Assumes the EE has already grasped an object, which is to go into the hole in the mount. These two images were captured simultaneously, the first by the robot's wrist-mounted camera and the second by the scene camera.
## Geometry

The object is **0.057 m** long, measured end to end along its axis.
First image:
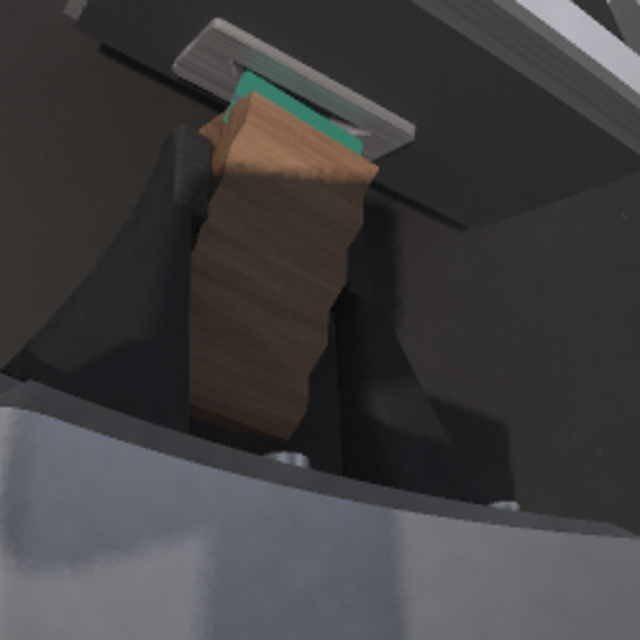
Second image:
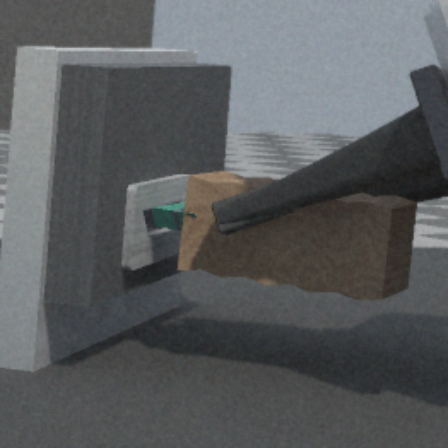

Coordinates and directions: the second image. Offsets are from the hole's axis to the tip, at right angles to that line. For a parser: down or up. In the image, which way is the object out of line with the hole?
up
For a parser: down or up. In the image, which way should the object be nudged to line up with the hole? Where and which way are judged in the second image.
down
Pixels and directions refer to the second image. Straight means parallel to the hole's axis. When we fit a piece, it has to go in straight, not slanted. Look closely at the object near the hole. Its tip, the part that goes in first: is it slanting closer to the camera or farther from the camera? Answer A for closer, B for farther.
B
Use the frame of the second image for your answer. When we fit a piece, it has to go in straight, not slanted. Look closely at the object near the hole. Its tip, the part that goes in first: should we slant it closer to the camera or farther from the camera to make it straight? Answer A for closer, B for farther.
A
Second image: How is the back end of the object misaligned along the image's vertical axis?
Tilted down
